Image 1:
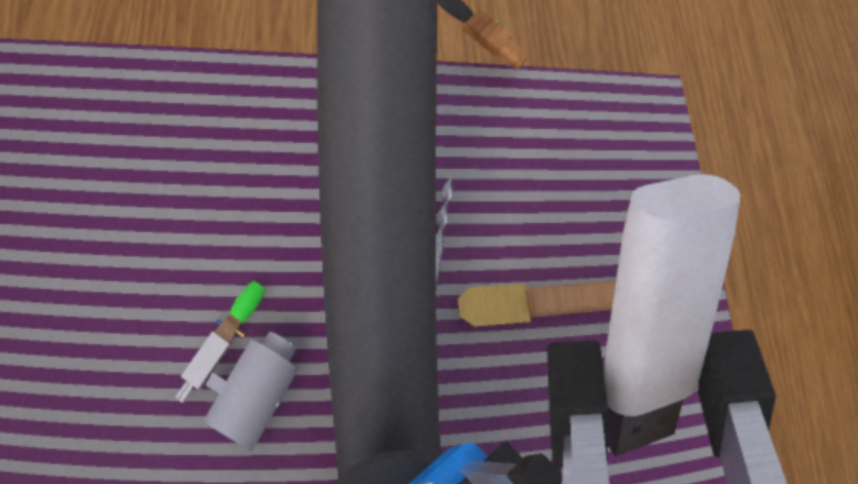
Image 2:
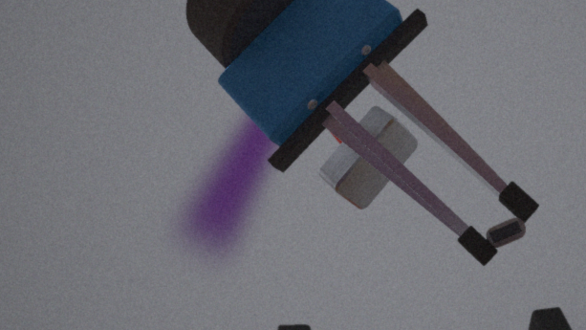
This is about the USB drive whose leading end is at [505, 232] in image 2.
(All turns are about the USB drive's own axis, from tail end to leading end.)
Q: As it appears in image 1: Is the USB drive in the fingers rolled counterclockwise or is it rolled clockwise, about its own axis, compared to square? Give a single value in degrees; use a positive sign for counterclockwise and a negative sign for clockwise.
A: 25
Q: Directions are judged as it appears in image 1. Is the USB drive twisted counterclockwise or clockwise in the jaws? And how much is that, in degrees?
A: Counterclockwise, 25°
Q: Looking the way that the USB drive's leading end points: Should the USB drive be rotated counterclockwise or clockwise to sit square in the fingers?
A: Clockwise
